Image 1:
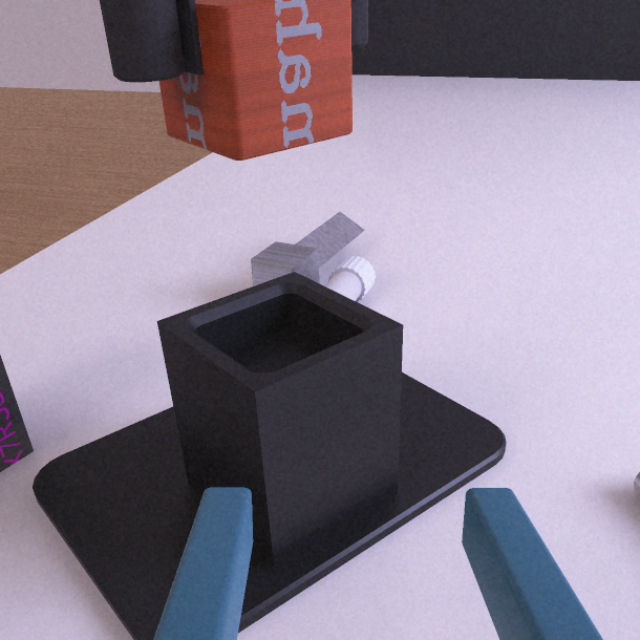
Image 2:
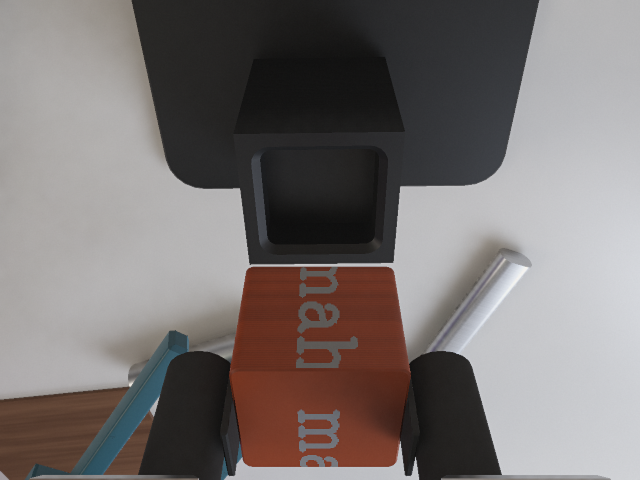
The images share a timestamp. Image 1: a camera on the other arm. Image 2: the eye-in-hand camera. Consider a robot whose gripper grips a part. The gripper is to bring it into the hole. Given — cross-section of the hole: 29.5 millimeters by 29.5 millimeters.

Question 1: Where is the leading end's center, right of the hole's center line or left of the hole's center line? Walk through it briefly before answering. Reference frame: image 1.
Leading end at (258, 134), hole at (277, 322)
Gap along the axis ≈ 41.3 mm
Pushed straight in, it lands at (274, 321)
Its miss has a component of 2.8 px left
Scale that way ≈ 4.35 px/mm
Offset = 2.8 / 4.35 = 0.6 mm
Answer: left
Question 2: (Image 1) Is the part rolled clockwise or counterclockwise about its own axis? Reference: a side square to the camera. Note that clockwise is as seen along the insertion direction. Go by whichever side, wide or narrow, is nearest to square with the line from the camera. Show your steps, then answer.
Across its leading end, its midline runs from (198, 148) to (313, 122)
Square to the camera, that would run from (189, 138) to (327, 129)
So it's rolled about 33° counterclockwise
Answer: counterclockwise
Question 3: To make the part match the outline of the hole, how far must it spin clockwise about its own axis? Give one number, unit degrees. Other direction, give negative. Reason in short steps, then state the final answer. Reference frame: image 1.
Across its leading end, its midline runs from (198, 148) to (313, 122)
Matched to the hole, that would run from (198, 148) to (312, 121)
So it's rolled about 1° clockwise
Answer: -1
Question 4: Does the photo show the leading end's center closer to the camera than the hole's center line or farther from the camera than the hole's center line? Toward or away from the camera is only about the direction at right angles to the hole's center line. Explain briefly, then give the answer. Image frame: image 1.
Image 1: leading end at (258, 134), hole at (277, 322)
Image 2: leading end at (320, 317), hole at (320, 204)
Let g be the gap along the axis, d the offset away from image 1's camera, and s the offset to the right in image 1
s ≈ -0.6 mm
In image 1 it looks 37.0 mm out along the axis: 0.89 g + 0.47 d = 37.0
In image 2 it looks 22.3 mm out along the axis: 0.56 g - 0.69 d + 0.45 s = 22.3
Solving: g = 41.2 mm, d = 0.7 mm
Answer: farther
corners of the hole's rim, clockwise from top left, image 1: (189, 321), (290, 284), (368, 324), (261, 371)
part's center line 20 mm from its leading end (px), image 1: (248, 18)
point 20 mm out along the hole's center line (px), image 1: (270, 239)
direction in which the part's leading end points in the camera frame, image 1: [0.04, 0.82, 0.57]
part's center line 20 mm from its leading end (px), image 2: (319, 404)
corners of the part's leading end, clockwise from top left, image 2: (245, 265), (395, 265), (384, 362), (255, 362)
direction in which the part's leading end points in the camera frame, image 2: [0.00, -0.62, 0.79]
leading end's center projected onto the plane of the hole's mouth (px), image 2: (320, 200)
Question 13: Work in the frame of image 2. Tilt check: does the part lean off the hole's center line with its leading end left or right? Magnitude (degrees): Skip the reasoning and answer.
0°
